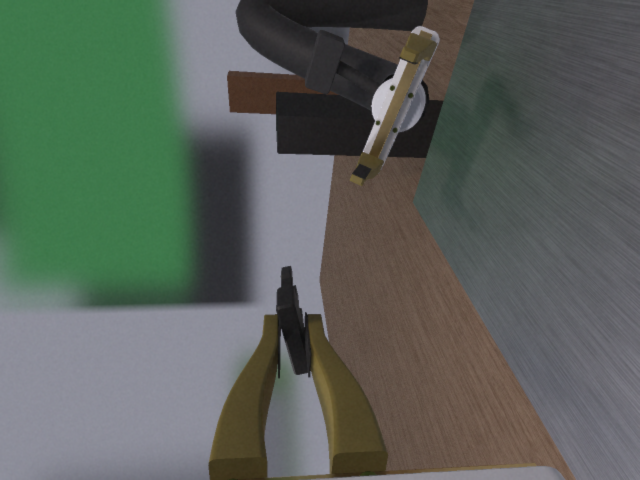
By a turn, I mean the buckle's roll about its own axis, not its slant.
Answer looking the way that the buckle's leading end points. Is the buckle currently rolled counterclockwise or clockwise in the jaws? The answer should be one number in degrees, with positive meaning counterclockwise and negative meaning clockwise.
14
